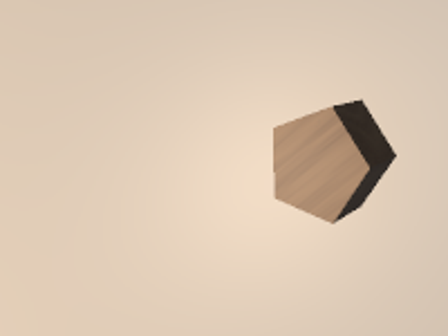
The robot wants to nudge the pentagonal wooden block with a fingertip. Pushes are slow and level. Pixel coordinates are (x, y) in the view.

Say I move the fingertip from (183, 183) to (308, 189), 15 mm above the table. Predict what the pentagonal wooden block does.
It slides, and turns counterclockwise by about 30° (seen from above).
